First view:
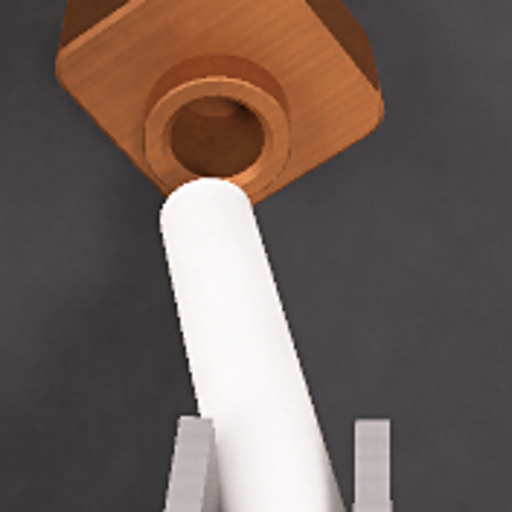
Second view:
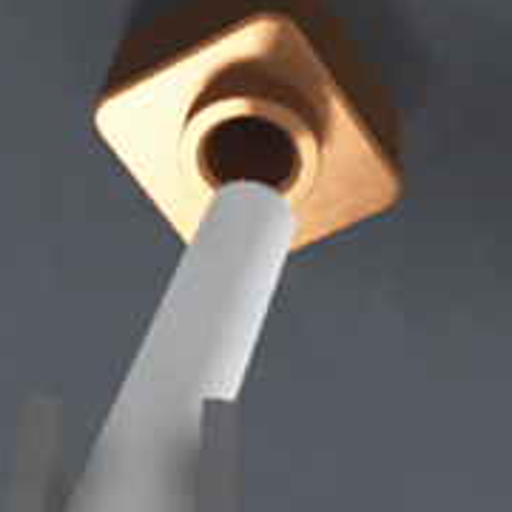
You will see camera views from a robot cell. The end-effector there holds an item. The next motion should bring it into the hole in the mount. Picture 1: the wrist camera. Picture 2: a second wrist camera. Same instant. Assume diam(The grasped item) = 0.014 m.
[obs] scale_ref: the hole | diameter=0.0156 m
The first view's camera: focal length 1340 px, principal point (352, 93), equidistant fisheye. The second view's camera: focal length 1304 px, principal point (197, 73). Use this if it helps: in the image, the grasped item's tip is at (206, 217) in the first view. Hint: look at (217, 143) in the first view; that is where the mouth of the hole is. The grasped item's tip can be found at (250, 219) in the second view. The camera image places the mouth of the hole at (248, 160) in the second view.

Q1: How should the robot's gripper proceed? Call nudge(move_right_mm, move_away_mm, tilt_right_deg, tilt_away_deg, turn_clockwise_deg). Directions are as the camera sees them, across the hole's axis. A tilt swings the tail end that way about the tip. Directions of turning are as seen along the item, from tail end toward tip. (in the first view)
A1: nudge(1.9, -1.3, -8, 0, 0)
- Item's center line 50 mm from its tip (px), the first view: (267, 452)
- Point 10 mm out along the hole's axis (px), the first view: (217, 178)
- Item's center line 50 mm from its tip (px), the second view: (157, 445)
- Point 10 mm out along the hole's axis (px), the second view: (242, 193)
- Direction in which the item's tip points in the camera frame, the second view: [0.26, -0.46, 0.85]
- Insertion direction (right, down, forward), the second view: [0.12, -0.49, 0.86]
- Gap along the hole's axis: 18.6 mm
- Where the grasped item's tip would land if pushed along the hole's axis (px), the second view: (260, 154)
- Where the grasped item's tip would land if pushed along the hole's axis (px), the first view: (205, 150)
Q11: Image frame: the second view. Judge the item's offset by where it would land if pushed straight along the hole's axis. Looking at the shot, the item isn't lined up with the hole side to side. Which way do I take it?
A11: Left
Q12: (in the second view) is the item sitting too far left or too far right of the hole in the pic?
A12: too far right
